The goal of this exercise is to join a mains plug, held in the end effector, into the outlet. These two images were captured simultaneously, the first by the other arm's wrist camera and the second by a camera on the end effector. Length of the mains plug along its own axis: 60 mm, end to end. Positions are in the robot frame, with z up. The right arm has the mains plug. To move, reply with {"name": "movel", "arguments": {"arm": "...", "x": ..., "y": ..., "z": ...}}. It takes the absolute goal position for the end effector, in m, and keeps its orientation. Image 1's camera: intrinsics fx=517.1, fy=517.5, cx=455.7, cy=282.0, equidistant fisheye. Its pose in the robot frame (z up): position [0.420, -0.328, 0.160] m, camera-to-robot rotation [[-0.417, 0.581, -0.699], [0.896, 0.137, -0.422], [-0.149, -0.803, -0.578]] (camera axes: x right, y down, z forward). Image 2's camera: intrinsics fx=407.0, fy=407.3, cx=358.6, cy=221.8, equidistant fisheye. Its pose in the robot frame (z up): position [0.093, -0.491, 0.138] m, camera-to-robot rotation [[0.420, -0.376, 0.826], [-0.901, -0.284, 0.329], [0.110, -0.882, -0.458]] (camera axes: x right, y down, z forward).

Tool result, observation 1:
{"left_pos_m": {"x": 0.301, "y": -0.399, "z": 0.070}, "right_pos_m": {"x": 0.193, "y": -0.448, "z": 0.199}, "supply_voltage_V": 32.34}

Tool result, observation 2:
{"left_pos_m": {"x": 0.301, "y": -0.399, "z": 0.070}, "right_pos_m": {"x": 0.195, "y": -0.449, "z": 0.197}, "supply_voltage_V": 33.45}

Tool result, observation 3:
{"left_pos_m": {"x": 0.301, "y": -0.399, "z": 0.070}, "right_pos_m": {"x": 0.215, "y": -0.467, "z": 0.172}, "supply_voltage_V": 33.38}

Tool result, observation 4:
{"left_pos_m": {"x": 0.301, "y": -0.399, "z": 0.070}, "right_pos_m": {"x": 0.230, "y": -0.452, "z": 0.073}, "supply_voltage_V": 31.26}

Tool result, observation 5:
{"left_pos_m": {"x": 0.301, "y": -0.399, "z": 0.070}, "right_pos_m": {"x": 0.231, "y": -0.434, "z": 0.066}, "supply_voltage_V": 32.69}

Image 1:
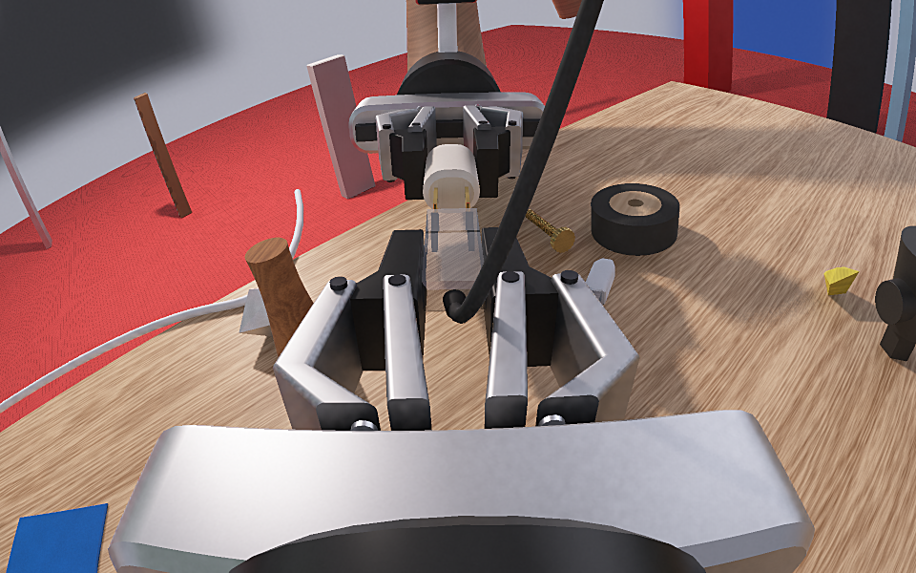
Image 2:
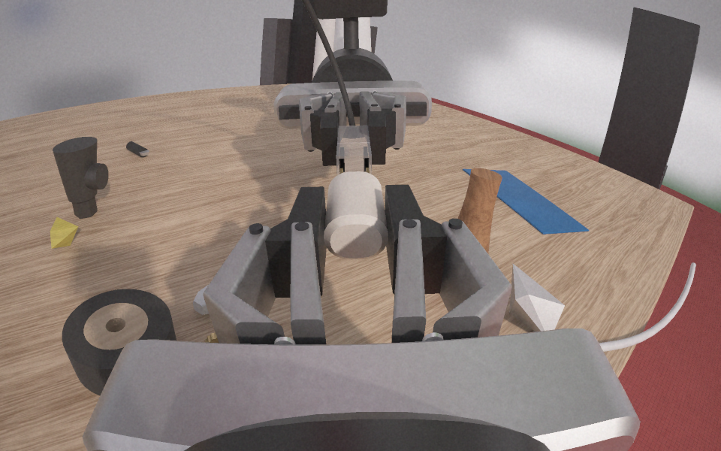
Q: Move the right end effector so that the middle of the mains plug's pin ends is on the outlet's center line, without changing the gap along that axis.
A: {"name": "movel", "arguments": {"arm": "right", "x": 0.231, "y": -0.434, "z": 0.066}}
